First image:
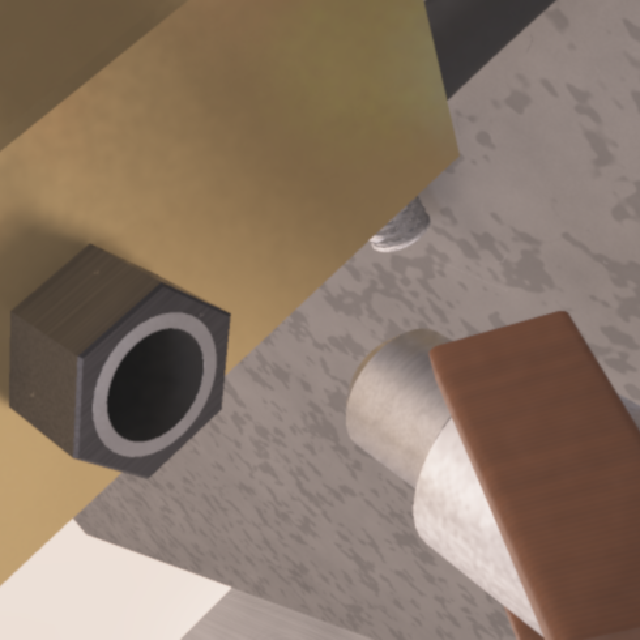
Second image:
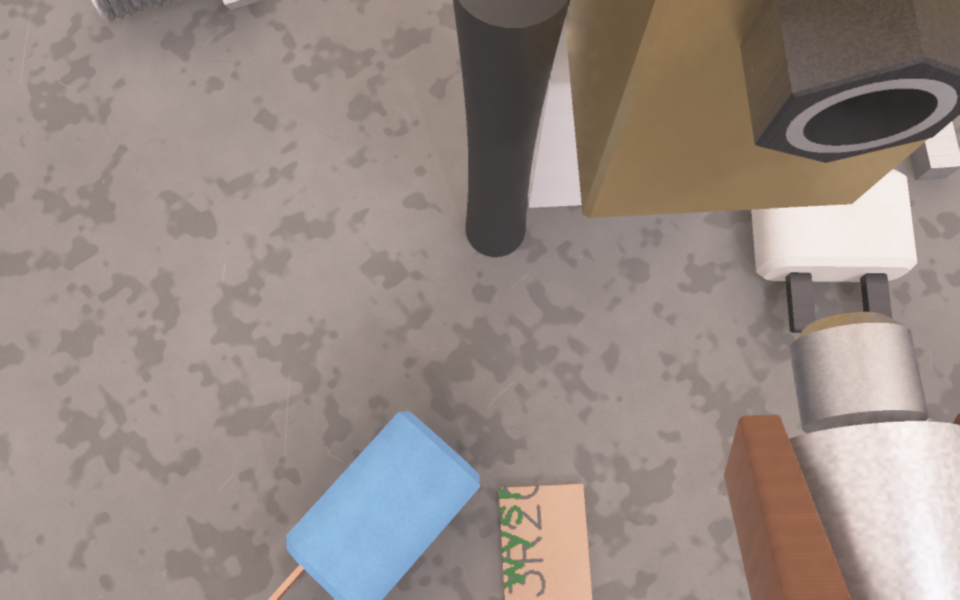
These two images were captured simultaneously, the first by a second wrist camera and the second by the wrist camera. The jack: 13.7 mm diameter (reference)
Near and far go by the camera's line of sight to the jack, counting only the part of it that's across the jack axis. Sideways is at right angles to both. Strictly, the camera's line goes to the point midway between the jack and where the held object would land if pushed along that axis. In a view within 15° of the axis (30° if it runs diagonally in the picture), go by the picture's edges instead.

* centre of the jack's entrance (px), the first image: (156,385)
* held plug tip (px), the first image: (383,379)
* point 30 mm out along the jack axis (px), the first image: (369,523)
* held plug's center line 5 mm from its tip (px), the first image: (421,405)
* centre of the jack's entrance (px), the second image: (868,118)
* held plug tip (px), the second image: (845,325)
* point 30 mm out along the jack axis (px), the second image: (918,387)
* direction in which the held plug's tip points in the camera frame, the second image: [-0.02, -0.94, 0.35]
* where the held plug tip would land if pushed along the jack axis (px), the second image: (819,169)
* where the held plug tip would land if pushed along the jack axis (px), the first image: (242,307)
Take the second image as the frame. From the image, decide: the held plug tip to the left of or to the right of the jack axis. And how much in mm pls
left, 6.1 mm
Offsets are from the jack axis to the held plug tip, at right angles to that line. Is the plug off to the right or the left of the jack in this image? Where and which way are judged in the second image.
The left
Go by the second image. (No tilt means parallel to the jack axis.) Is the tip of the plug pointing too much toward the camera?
No
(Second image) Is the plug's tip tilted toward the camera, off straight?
No.
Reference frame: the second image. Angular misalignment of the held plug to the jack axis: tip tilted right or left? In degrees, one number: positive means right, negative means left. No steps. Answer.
-1
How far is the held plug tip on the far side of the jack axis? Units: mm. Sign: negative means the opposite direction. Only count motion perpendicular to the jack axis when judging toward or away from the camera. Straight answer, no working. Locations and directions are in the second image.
12.3
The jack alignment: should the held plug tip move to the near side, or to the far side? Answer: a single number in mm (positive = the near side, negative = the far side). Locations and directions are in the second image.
12.3
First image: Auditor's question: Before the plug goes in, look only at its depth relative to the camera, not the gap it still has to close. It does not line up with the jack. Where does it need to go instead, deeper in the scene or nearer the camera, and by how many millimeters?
Nearer the camera, 5.9 mm
